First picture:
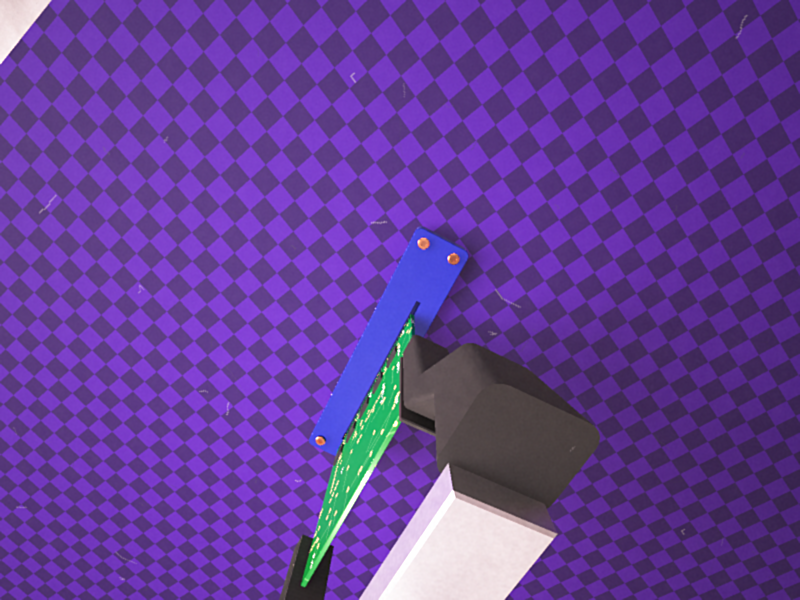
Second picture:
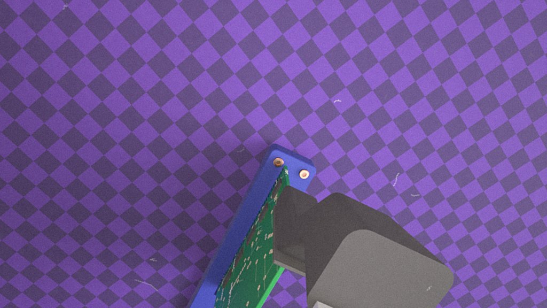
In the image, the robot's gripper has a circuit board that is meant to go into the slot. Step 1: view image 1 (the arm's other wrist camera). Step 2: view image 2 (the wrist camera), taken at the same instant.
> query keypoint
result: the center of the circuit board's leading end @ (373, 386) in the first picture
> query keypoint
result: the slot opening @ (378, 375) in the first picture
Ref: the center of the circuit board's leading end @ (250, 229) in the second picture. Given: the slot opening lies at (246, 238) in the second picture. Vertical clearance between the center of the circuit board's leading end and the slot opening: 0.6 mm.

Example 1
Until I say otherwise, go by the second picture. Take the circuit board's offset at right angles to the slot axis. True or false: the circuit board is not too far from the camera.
True
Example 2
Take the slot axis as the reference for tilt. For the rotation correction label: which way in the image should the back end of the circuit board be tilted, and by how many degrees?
Right, 2.7°
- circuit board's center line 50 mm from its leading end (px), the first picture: (361, 455)
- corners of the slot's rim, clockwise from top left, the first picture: (415, 303), (419, 305), (346, 439), (342, 437)
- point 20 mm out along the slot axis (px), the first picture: (373, 396)
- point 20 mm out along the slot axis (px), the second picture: (245, 261)
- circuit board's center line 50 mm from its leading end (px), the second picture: (244, 296)
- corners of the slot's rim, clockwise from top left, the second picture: (277, 175), (281, 177), (218, 294), (214, 292)
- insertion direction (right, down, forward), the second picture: [-0.06, -0.33, 0.94]
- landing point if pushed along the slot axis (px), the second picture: (250, 229)
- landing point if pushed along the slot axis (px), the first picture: (373, 385)
